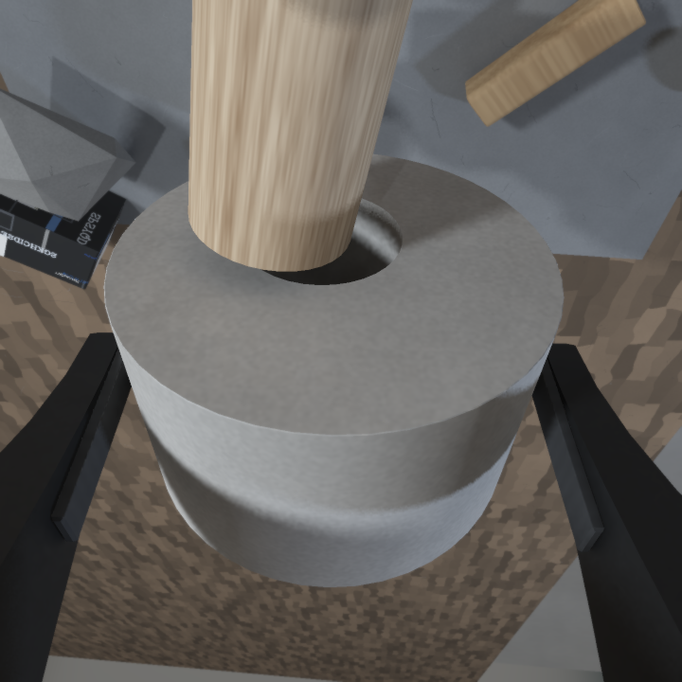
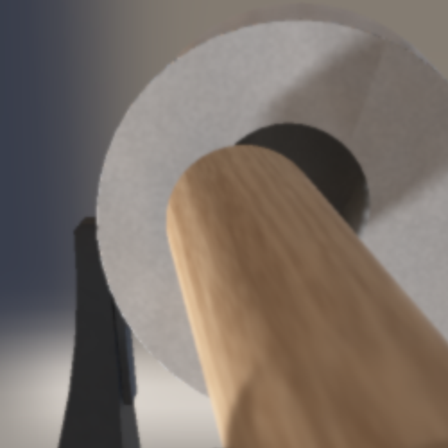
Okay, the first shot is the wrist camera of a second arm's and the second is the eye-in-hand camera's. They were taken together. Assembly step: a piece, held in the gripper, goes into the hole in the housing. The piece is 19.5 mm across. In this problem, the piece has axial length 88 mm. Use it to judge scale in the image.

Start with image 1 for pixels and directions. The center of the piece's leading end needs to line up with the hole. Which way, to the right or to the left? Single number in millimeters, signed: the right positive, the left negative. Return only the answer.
6
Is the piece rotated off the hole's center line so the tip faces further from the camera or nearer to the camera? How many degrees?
Further, 1.2°
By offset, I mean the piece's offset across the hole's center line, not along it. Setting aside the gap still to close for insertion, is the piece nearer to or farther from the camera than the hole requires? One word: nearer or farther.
nearer
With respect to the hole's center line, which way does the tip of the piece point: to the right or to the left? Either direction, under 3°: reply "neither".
Left
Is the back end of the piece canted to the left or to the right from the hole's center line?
Right
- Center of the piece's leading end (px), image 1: [272, 219]
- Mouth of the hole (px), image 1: [321, 233]
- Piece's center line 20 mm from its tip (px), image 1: [296, 45]
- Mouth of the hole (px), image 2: [291, 203]
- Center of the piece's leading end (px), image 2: [244, 222]
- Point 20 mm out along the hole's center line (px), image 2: [289, 243]
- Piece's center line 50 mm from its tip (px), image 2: [318, 362]
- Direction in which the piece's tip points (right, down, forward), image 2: [-0.28, -0.41, 0.87]
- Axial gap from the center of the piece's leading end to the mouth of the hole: 3 mm
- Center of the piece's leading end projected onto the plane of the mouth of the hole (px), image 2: [245, 217]
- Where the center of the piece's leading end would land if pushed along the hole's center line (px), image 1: [273, 240]
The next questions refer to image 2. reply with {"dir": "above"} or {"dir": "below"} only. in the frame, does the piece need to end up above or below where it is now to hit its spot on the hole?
{"dir": "above"}
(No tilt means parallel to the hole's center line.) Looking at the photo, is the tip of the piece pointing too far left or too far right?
It's pointing too far left.
